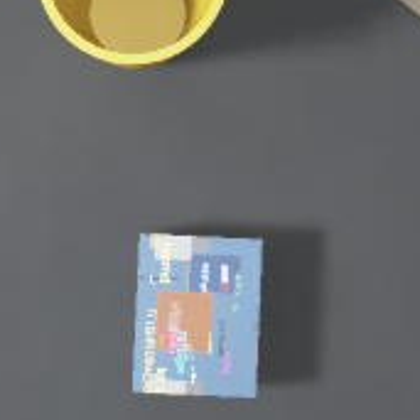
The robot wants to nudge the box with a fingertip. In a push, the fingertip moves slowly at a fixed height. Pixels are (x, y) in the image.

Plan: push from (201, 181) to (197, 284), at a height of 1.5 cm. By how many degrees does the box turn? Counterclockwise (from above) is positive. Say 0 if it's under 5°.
0
